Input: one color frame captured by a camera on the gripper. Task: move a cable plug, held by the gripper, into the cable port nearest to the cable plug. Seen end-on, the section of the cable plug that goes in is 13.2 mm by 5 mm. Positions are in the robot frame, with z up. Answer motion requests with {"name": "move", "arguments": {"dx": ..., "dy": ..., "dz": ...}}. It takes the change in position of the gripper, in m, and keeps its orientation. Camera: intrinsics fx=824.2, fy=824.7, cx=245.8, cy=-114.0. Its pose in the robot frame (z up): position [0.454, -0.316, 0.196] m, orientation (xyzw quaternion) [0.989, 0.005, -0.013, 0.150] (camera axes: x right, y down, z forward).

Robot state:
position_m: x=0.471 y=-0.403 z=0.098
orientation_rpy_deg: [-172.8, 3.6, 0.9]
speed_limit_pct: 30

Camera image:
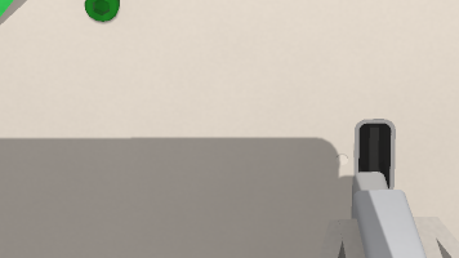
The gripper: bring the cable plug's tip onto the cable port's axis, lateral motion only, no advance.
{"name": "move", "arguments": {"dx": 0.002, "dy": 0.002, "dz": 0.000}}
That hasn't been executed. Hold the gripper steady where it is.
{"name": "move", "arguments": {"dx": 0.000, "dy": 0.000, "dz": 0.000}}
